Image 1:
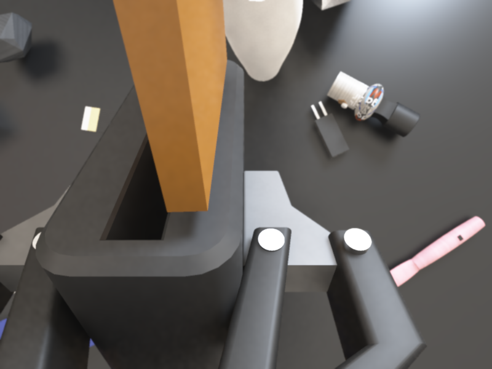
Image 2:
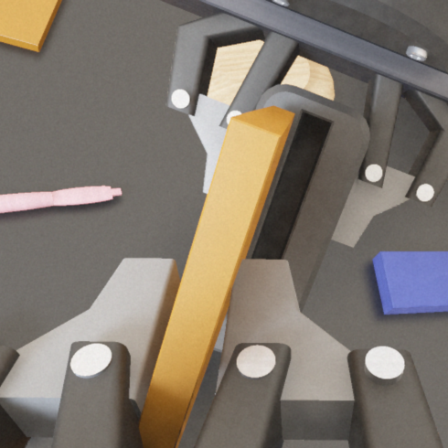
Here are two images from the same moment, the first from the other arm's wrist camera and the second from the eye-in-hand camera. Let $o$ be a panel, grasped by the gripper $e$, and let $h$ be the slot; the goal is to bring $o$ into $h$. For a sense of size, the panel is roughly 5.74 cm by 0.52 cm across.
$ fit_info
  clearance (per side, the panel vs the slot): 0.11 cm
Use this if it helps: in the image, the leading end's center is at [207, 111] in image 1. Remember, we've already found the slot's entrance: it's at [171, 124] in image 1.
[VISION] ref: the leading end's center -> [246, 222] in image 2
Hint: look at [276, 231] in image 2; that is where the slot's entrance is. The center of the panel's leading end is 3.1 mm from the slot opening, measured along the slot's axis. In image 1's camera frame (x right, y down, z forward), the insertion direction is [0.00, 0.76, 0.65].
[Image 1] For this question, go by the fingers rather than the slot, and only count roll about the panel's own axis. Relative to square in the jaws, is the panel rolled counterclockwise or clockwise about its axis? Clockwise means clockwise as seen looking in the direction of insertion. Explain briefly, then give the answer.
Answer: Across its leading end, its midline runs from [194, 111] to [220, 110]
Square in the fingers, that would run from [194, 113] to [220, 108]
So it's rolled about 20° clockwise
=> Clockwise

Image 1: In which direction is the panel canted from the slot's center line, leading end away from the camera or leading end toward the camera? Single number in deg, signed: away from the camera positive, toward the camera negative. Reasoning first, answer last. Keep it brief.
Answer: If it were straight, the panel would be seen about 62° from end-on
It's seen about 64° from end-on
Its tail end leans 64 - 62 = 2° away from the camera, so its leading end points toward the camera
=> -2

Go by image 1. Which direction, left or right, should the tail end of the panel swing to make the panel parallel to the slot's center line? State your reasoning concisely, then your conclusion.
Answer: Leading end at [207, 111]
10 mm back along its center line: [201, 59]
If it were straight, that would be at [203, 60]
The difference has a component of 1.5 px left
At about 5.63 px/mm, that's 1.5 / 5.63 = 0.3 mm
Its tail end leans asin(0.3 / 10) = 2° that way, so its leading end points right
=> Right

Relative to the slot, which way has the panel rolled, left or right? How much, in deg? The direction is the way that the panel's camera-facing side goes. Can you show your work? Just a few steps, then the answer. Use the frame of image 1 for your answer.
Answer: Across its leading end, its midline runs from [194, 111] to [220, 110]
Matched to the slot, that would run from [194, 111] to [220, 110]
So it's rolled about 0°
=> 0°

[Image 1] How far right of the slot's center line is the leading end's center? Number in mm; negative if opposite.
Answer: 7.5

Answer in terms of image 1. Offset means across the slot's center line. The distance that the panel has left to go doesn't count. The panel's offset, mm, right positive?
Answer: 7.5 mm

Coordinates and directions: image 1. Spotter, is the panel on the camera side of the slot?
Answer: Yes

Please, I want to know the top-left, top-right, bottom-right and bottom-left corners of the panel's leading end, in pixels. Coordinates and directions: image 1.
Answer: [207, 62], [227, 61], [207, 212], [167, 213]

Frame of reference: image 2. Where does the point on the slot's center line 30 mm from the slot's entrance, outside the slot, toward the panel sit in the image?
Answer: [264, 265]

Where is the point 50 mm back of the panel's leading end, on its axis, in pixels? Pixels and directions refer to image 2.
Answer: [209, 301]

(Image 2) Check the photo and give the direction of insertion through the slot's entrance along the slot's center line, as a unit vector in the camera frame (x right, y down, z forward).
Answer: [0.03, -0.31, 0.95]

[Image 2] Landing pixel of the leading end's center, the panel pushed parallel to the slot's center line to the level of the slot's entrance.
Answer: [248, 220]

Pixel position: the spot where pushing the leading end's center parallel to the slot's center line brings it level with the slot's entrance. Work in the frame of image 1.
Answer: [208, 125]

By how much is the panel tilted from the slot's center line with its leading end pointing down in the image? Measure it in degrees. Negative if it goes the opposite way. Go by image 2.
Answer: -2

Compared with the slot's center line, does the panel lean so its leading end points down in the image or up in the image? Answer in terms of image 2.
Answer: Up
